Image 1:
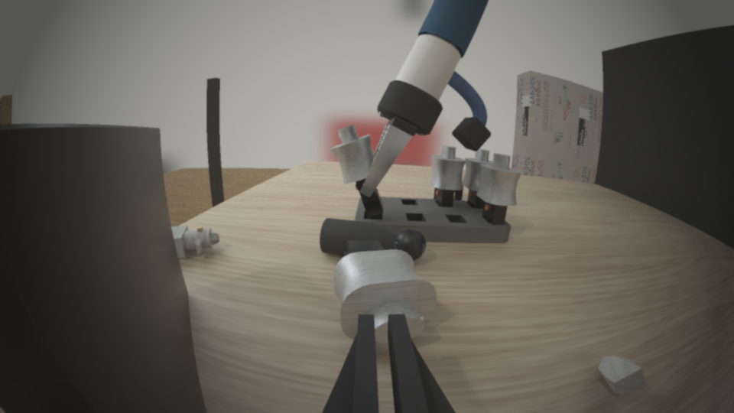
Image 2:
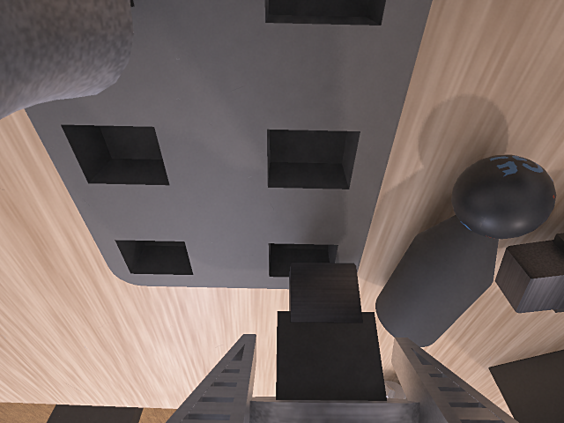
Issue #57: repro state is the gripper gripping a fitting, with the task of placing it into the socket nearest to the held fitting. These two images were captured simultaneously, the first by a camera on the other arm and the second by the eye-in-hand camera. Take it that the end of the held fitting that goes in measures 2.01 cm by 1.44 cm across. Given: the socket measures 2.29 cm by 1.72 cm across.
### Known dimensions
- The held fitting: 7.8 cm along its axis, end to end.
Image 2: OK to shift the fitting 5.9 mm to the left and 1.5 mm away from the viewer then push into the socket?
No. Tilt the fitting's back end 2.1 degrees to the right and 20.9 degrees toward the viewer, pivoting on its leading end. Then make that move, and push it straight in.

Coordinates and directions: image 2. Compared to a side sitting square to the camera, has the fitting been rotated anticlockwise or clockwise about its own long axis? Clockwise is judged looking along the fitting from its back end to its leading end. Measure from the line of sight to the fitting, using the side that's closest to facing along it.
clockwise

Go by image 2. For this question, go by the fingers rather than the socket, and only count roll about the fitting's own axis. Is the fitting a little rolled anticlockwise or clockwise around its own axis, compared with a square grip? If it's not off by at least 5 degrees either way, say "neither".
neither

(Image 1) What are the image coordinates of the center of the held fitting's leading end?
(375, 211)

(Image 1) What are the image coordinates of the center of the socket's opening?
(373, 215)

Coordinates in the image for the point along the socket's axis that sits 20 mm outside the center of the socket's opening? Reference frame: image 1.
(374, 194)

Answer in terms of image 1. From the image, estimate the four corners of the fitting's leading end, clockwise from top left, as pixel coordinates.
(368, 210), (382, 206), (383, 212), (368, 217)

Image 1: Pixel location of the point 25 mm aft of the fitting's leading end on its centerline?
(366, 185)

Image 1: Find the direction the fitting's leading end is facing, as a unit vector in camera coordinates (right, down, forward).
[0.33, 0.91, 0.27]

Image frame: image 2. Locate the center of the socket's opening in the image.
(301, 261)

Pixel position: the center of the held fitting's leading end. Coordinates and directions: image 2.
(320, 270)

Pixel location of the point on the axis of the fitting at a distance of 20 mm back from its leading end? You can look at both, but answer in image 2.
(324, 335)

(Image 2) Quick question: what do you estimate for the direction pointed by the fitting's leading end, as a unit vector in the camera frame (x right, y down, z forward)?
[0.01, -0.87, 0.50]

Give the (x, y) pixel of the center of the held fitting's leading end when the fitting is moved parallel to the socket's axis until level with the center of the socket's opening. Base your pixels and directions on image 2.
(318, 257)

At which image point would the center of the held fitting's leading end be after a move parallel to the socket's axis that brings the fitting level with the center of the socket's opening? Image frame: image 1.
(375, 217)
